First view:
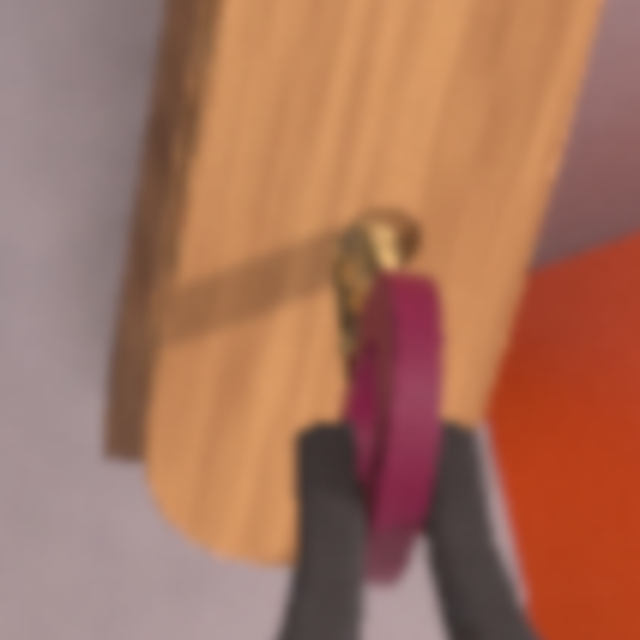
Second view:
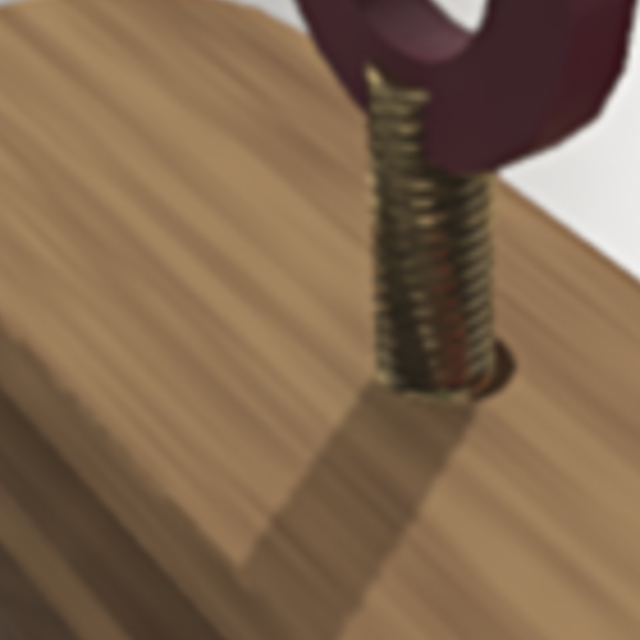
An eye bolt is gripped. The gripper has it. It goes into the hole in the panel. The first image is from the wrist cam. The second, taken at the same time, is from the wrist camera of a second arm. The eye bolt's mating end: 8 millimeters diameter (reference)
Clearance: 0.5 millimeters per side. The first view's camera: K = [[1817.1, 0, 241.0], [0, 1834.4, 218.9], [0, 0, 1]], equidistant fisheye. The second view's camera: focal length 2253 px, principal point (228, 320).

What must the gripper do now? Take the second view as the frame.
Tilt the eye bolt's back end 3.1 degrees right, pivoting on its tip. Shift the eye bolt 1 mm right and 2 mm away from the camera. Then push it straight in.
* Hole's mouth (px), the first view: (383, 240)
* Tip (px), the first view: (365, 250)
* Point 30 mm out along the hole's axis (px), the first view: (414, 405)
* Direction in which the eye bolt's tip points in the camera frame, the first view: [0.00, -0.51, 0.86]
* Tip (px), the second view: (433, 369)
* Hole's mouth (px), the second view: (448, 362)
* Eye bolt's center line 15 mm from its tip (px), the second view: (432, 175)
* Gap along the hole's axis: 1 mm
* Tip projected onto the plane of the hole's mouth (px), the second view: (433, 381)
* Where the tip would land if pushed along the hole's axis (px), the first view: (364, 246)
